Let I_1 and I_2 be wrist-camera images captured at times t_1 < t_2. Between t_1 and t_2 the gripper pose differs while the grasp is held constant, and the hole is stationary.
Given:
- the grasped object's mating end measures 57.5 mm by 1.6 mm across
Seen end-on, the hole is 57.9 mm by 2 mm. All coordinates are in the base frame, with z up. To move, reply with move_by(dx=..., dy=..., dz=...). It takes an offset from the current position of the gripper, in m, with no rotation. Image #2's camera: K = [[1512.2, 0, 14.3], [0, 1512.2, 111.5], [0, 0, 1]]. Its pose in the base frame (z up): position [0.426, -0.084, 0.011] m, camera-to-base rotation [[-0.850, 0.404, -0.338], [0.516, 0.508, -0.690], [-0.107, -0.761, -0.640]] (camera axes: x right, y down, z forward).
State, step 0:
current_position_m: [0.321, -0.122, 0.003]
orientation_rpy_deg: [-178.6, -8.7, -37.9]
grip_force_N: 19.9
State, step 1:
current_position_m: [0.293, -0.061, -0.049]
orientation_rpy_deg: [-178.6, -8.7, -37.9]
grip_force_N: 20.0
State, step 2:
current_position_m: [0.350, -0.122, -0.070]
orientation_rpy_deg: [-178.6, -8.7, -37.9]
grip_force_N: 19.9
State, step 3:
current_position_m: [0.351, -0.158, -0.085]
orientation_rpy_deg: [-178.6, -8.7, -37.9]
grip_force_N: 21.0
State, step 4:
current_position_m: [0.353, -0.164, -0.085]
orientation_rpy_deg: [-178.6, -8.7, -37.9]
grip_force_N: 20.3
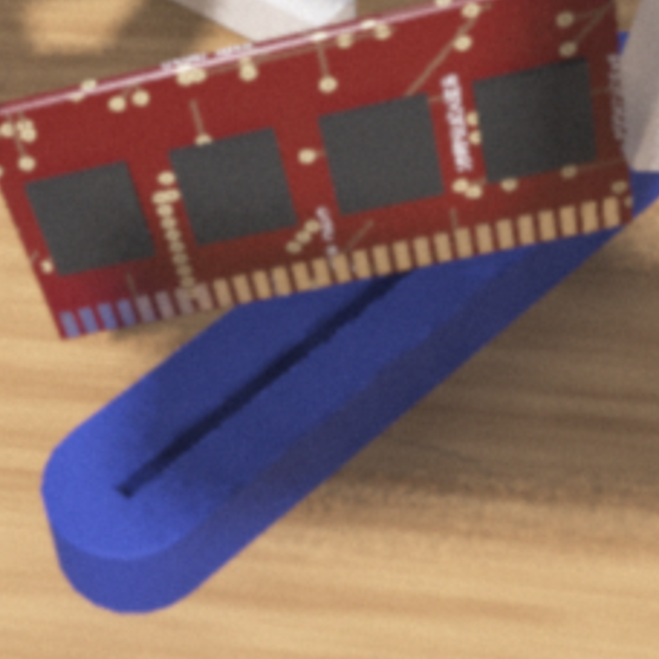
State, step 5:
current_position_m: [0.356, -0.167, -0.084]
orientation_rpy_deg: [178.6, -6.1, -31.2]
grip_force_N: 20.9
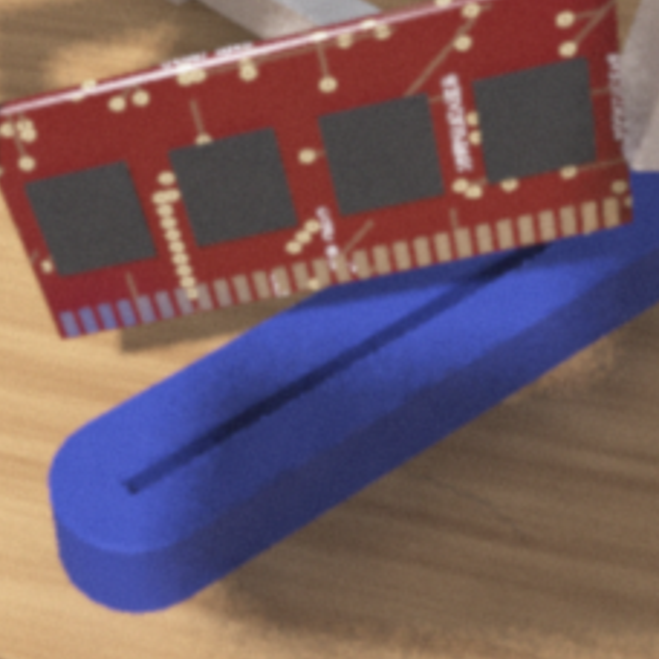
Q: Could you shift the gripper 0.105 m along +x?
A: move_by(dx=0.105, dy=0.000, dz=0.000)

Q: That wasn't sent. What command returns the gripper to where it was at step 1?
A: move_by(dx=-0.063, dy=0.106, dz=0.035)

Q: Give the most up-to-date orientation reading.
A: [178.6, -6.1, -31.2]
